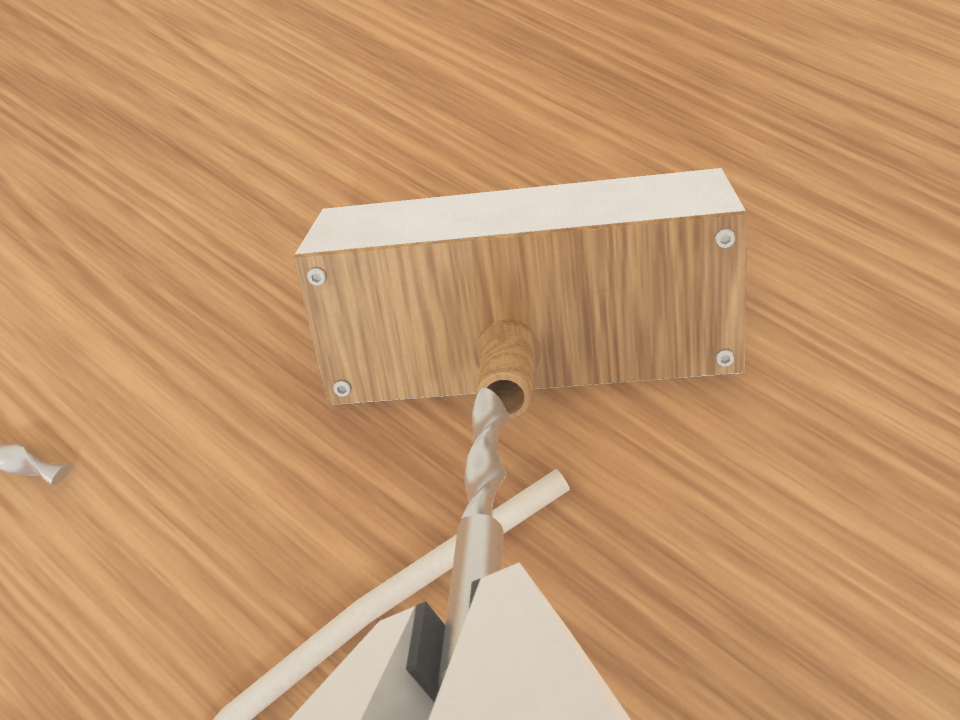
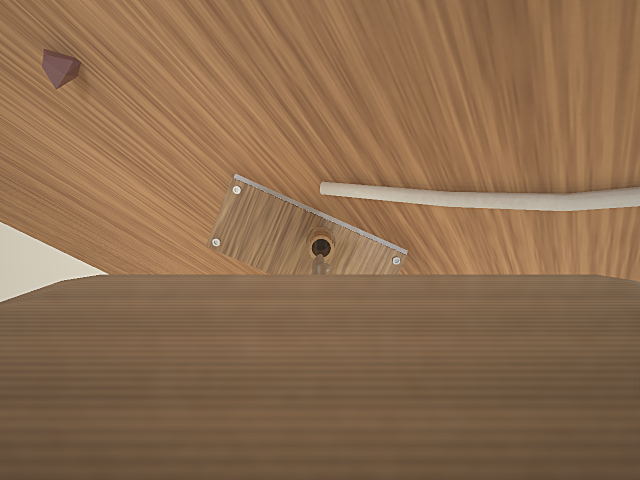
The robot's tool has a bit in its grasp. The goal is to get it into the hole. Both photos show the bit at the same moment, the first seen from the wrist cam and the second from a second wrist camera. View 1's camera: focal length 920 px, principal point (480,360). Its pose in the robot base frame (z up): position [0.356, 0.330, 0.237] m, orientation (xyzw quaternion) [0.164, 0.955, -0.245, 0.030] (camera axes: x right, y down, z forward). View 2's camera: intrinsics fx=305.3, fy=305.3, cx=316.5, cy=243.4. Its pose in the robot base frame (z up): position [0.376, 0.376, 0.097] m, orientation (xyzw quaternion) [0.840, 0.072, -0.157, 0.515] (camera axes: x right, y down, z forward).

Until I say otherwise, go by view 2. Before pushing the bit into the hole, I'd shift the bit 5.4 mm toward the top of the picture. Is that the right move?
Yes. It's already straight, so go ahead.
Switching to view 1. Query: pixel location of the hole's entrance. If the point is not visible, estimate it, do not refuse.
(504,397)
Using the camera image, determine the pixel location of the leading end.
(492,401)
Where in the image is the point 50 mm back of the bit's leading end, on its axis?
(479,538)
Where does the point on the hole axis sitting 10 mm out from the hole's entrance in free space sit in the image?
(502,419)
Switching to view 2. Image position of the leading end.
(320,262)
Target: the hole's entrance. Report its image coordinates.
(321,248)
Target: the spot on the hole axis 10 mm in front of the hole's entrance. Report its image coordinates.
(321,251)
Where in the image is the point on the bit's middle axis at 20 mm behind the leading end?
(321,272)
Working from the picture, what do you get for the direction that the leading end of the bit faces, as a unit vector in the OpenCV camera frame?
[0.00, -0.17, 0.99]
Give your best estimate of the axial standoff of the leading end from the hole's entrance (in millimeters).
10.0 mm
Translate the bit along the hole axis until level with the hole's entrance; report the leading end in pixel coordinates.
(320,258)
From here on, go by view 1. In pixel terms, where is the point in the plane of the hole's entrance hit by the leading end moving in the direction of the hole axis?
(494,380)
